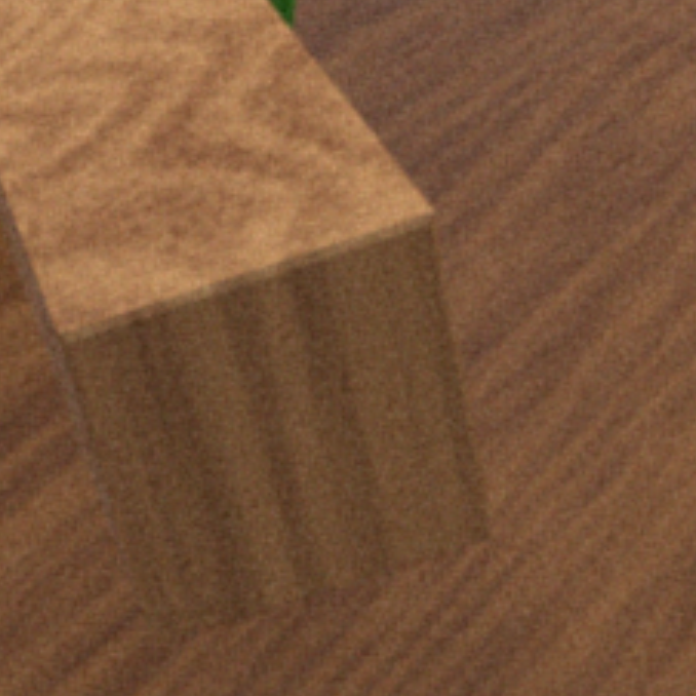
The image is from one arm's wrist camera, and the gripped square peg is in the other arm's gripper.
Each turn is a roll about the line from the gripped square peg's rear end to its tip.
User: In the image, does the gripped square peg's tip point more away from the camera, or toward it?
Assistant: Toward

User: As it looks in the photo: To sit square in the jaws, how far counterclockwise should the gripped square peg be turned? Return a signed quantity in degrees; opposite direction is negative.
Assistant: -18

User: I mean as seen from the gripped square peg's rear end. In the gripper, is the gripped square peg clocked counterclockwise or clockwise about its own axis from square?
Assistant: Clockwise

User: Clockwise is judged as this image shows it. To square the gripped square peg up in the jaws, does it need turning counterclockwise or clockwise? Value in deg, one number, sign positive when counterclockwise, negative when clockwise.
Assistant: -18
